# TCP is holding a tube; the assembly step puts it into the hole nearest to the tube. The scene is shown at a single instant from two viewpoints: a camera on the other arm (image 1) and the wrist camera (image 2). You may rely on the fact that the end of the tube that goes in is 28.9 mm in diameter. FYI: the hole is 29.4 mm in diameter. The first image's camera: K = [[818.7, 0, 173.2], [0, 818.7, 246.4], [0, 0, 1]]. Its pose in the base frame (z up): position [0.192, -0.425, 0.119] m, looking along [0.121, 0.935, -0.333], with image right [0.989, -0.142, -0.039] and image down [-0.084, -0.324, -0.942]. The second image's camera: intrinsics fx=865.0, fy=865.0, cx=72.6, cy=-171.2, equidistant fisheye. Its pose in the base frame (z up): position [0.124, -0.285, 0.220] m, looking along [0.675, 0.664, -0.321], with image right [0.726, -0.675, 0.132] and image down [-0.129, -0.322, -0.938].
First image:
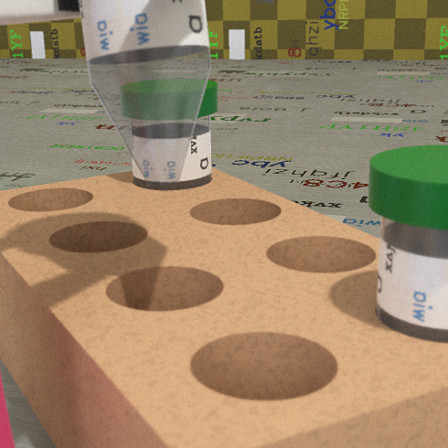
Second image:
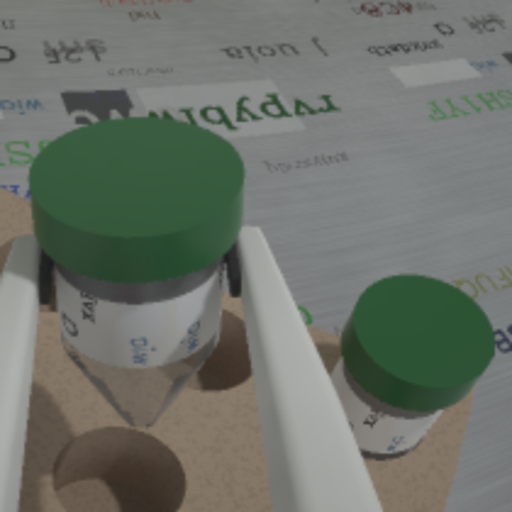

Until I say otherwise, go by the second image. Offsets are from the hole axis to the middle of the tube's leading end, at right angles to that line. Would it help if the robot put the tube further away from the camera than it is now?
No
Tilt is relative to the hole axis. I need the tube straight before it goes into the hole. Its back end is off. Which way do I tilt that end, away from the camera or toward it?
Toward the camera.
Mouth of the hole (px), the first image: (164, 287)
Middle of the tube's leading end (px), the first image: (163, 184)
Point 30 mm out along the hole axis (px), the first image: (159, 169)
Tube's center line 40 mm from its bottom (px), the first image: (143, 13)
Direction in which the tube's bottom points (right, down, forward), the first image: [0.12, 0.99, 0.12]
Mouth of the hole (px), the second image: (119, 479)
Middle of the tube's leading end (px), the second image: (141, 415)
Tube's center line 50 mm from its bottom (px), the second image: (138, 228)
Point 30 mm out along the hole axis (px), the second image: (145, 411)
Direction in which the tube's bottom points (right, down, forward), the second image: [0.05, 0.98, 0.20]
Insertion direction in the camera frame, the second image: [-0.13, 0.94, 0.32]
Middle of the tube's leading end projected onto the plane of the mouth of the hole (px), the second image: (119, 473)
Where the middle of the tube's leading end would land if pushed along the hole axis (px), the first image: (168, 285)
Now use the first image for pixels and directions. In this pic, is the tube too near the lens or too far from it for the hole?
Too far
